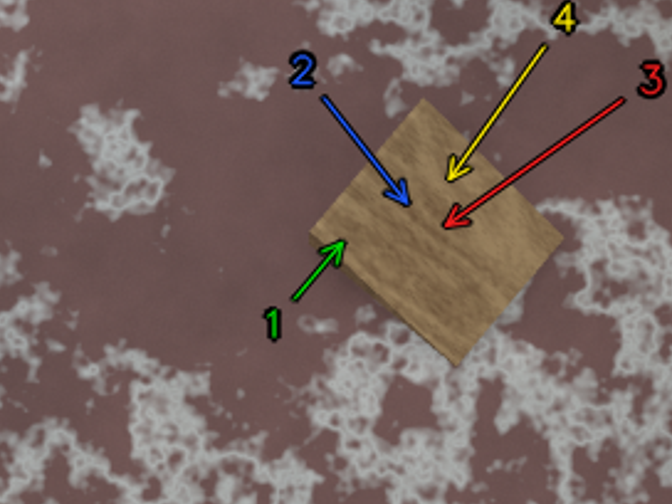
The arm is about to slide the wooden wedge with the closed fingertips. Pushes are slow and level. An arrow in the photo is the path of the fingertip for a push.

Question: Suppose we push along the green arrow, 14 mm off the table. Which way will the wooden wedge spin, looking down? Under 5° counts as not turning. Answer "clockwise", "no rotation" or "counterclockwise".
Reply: clockwise
